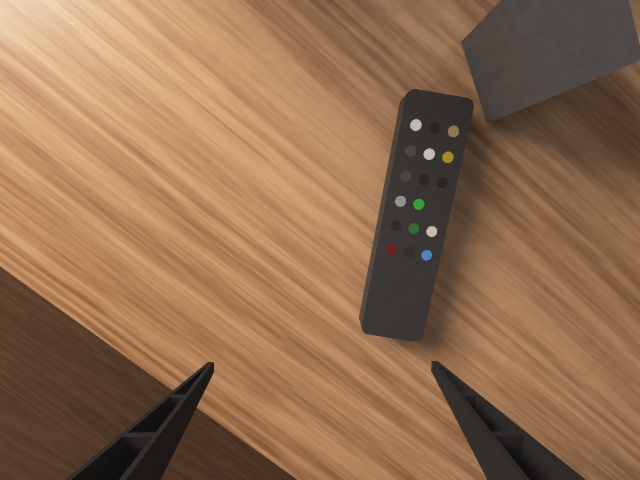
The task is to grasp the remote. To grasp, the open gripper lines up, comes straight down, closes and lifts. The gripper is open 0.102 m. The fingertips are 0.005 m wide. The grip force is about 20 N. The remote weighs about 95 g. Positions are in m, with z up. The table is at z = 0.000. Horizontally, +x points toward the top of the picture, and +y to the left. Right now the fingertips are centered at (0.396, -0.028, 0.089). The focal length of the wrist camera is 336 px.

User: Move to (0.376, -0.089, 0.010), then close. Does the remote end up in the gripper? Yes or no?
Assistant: No

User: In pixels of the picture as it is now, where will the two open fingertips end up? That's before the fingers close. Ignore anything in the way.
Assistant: (335, 336) and (479, 335)

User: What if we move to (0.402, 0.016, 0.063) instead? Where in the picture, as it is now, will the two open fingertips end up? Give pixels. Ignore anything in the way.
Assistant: (148, 331) and (335, 330)

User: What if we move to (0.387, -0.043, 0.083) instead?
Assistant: (248, 378) and (456, 377)
